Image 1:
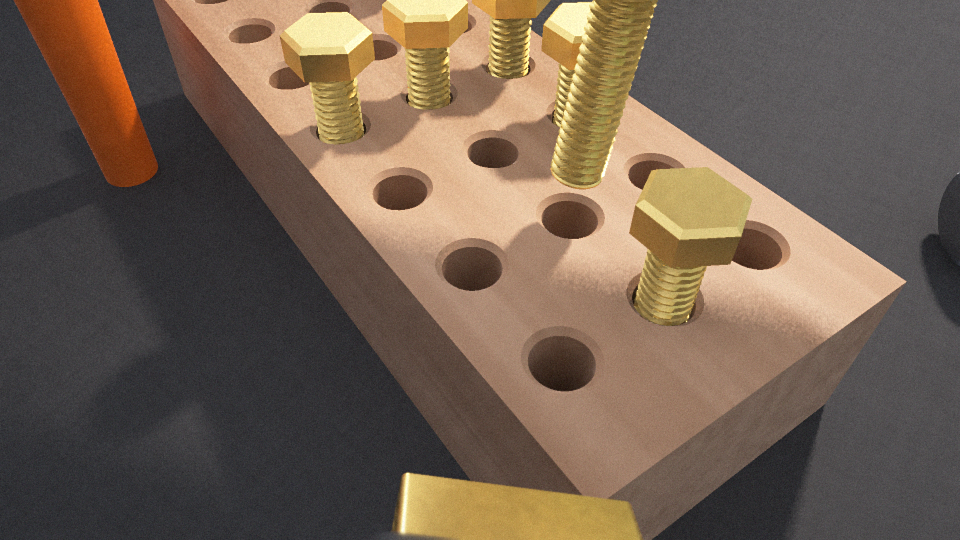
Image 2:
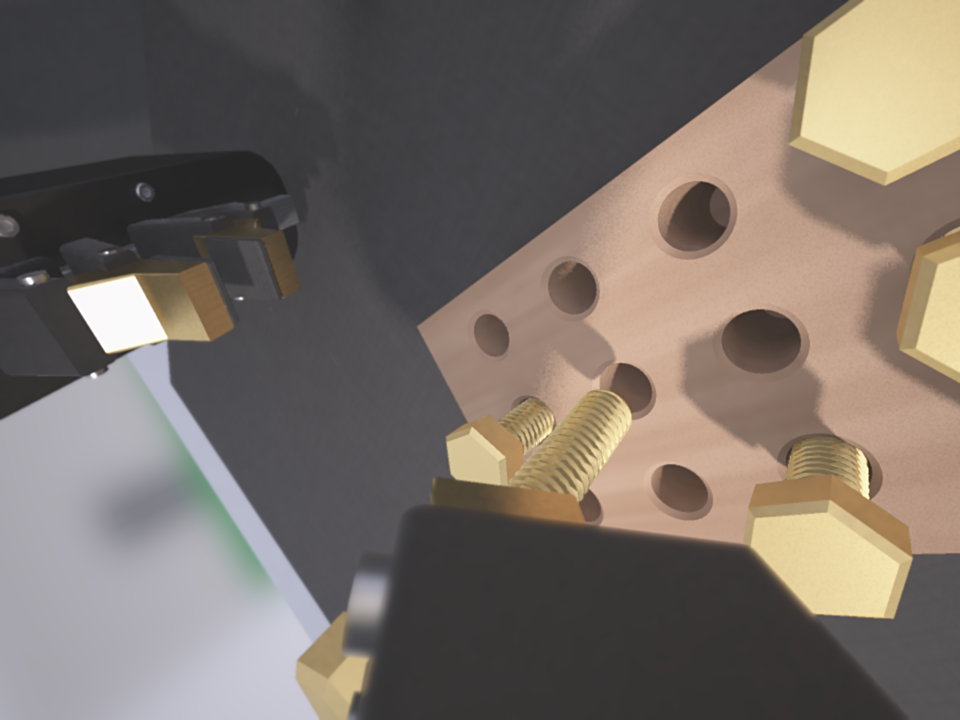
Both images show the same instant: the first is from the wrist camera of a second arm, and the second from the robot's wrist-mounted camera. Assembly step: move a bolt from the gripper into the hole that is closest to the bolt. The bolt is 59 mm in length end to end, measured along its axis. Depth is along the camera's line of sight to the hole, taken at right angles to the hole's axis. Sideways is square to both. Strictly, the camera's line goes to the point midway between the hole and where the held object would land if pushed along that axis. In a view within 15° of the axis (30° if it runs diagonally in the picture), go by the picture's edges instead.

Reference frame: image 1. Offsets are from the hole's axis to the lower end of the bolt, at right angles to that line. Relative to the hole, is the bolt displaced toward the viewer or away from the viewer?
Away from the viewer
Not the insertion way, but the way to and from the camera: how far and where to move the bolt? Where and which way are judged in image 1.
0.7 mm closer to the camera
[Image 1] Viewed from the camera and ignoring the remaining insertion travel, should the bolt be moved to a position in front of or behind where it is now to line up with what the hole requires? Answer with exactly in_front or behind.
in_front
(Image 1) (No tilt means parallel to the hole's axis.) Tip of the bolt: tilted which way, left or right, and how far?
6.1° to the left
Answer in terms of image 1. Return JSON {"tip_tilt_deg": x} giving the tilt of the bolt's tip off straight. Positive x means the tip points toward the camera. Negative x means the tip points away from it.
{"tip_tilt_deg": 3.0}
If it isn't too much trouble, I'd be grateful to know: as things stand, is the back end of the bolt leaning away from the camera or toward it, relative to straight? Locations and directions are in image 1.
Away
